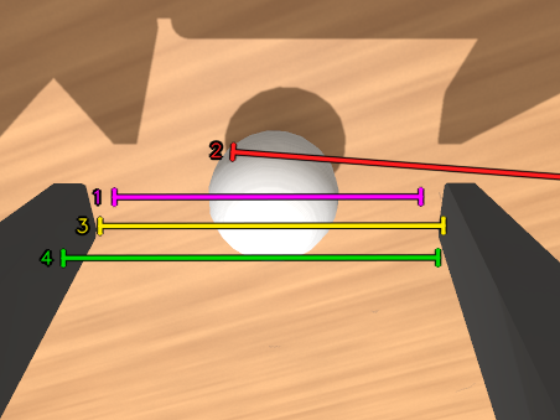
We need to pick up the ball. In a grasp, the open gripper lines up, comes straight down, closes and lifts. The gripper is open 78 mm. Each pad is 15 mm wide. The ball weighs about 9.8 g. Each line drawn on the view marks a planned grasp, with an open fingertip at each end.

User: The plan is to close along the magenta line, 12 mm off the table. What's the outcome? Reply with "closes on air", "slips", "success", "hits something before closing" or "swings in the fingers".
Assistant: success
